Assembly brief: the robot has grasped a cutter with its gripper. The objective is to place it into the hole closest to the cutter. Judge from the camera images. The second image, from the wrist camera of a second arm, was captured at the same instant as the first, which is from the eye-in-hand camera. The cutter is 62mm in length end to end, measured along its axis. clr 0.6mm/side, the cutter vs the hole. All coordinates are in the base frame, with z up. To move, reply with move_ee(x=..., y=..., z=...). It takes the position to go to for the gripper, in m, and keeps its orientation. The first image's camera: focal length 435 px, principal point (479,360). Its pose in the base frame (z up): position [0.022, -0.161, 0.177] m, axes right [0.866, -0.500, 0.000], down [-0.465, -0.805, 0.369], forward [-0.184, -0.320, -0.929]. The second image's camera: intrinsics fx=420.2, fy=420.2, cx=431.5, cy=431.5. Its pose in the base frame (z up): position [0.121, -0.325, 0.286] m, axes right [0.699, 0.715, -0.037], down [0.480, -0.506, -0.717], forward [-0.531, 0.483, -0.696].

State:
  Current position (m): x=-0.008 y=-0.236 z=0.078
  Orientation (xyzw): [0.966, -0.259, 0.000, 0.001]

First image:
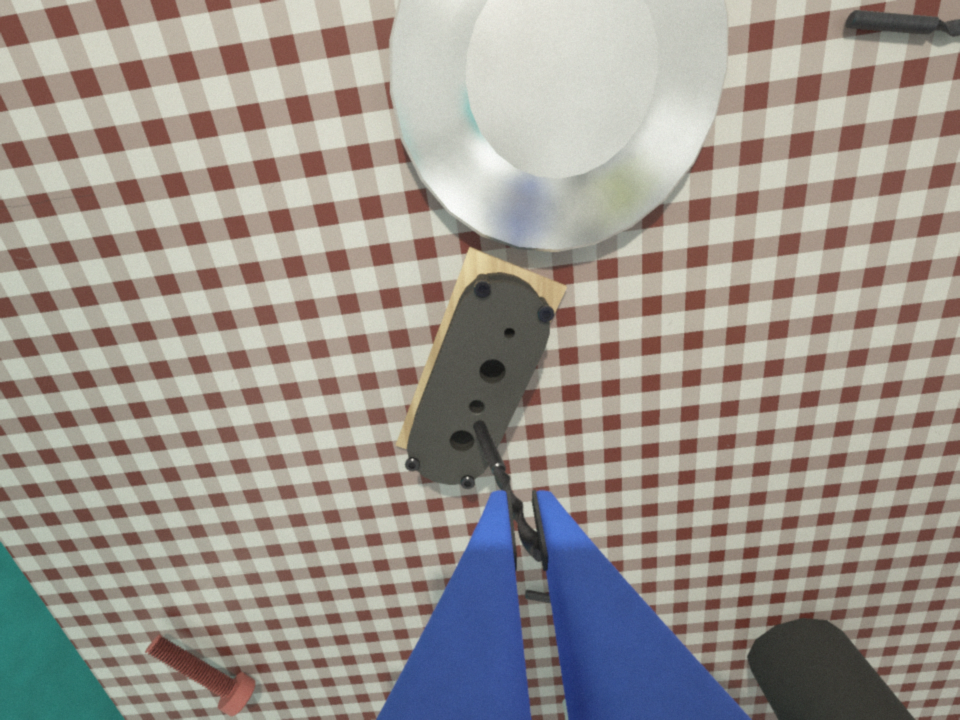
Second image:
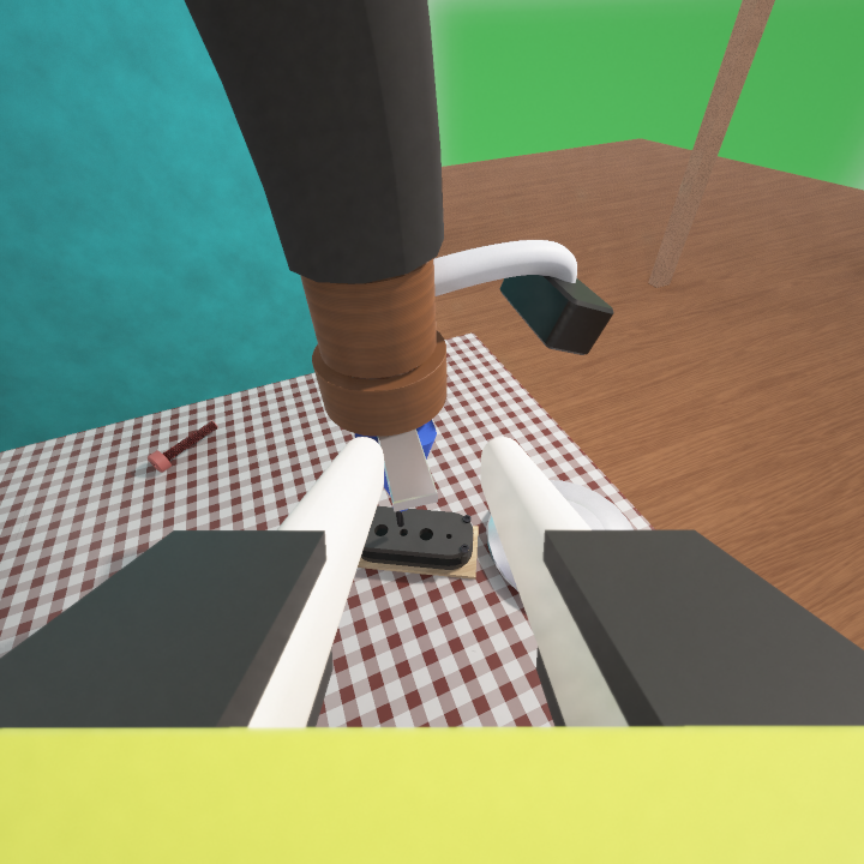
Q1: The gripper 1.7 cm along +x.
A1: move_ee(x=0.009, y=-0.236, z=0.078)
